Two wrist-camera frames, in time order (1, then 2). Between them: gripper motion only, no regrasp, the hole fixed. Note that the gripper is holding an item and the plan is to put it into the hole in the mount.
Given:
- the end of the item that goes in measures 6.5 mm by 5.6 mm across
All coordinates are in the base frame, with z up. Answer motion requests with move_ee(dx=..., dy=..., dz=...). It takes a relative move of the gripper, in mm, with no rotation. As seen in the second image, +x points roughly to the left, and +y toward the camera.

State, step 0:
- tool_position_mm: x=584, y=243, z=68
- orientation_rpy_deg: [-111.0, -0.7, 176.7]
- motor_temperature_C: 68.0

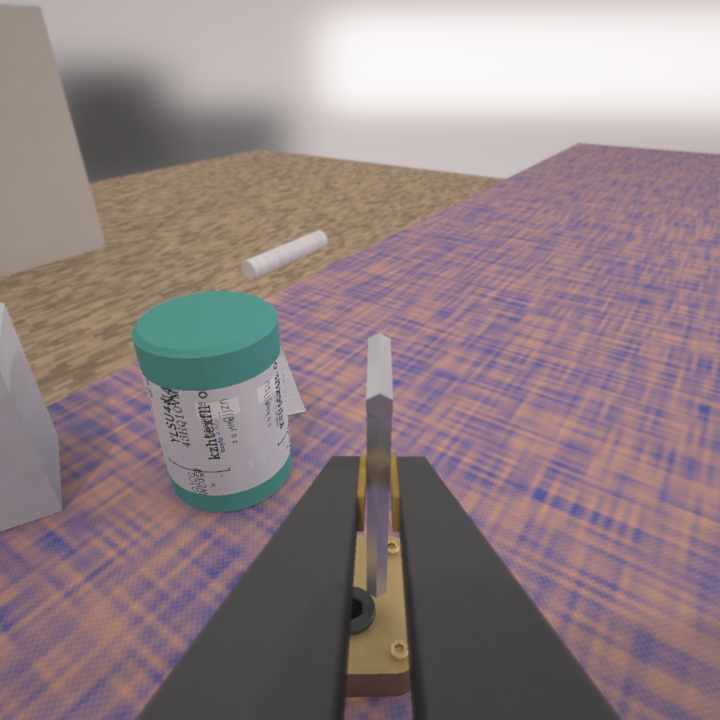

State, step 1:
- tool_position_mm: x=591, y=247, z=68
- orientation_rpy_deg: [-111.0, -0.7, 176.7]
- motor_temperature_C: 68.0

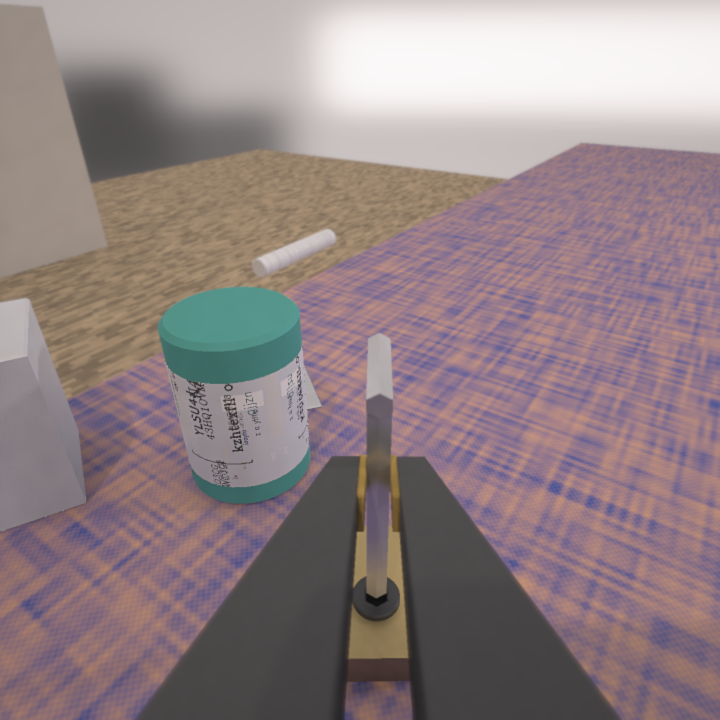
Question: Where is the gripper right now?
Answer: x=591, y=247, z=68
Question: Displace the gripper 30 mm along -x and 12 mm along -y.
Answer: move_ee(dx=-30, dy=-12, dz=0)
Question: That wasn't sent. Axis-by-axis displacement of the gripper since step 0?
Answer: x=7, y=4, z=0
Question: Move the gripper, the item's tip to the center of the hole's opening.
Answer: move_ee(dx=0, dy=-1, dz=-4)
